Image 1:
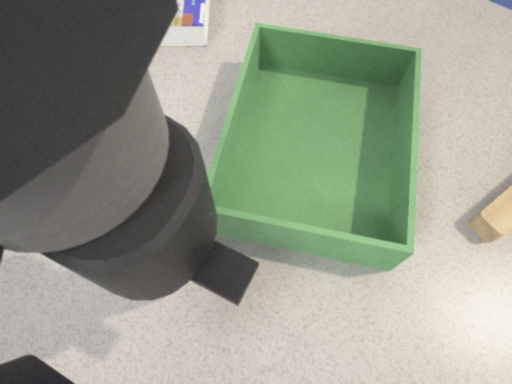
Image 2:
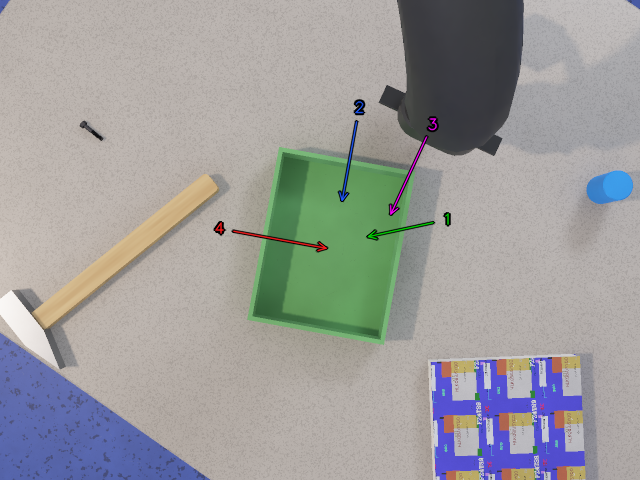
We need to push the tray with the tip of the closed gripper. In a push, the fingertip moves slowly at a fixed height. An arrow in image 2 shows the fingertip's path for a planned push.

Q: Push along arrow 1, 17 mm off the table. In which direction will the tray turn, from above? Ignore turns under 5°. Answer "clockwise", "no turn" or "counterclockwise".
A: no turn
